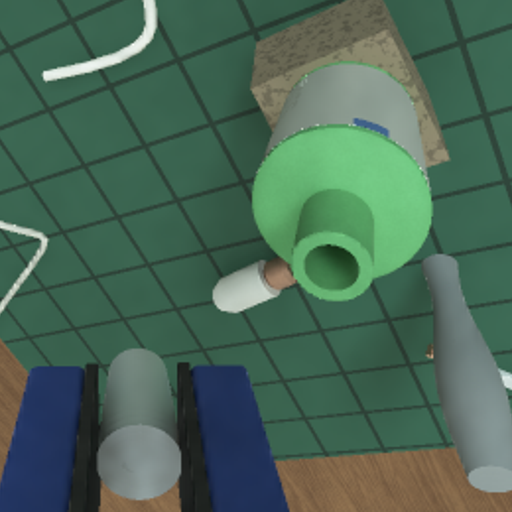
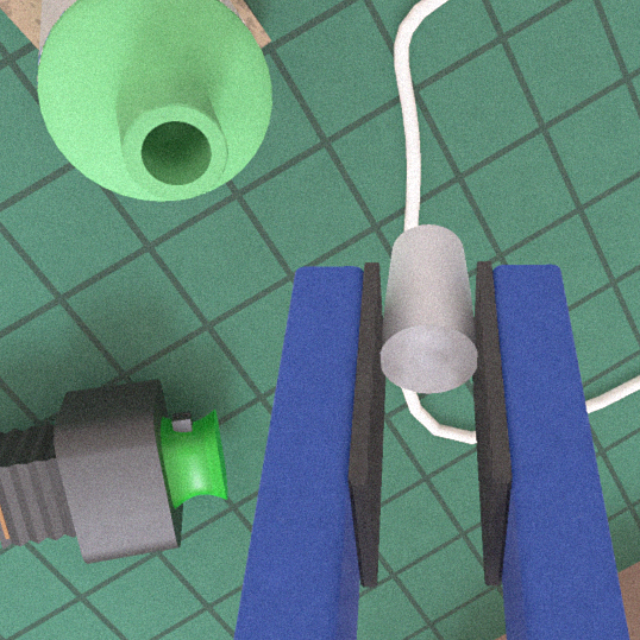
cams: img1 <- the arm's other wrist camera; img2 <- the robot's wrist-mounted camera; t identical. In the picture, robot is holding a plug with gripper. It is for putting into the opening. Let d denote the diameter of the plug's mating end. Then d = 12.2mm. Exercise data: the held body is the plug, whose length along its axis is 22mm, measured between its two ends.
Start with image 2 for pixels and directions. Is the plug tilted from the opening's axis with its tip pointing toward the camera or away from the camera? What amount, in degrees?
toward, 2°
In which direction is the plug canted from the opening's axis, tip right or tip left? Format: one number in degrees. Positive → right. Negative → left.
+21
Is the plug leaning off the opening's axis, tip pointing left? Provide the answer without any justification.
no
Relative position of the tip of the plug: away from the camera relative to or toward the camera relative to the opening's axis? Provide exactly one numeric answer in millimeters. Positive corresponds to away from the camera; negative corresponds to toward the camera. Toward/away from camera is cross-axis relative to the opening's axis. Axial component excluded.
+11.0
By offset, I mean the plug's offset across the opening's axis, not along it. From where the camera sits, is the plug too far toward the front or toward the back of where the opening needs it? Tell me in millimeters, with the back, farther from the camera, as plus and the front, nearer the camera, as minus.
+11.0 mm
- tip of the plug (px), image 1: [137, 374]
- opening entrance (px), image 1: [331, 267]
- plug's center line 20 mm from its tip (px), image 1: [139, 452]
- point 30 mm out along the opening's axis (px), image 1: [322, 351]
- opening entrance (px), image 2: [176, 153]
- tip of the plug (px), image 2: [428, 253]
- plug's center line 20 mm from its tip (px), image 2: [428, 348]
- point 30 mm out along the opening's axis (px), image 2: [197, 226]
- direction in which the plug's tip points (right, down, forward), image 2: [-0.01, -0.69, 0.72]
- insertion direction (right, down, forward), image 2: [-0.34, -0.54, 0.77]
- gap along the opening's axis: 48.4 mm
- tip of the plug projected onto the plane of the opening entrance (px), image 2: [343, 136]
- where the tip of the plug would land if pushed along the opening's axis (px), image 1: [200, 241]
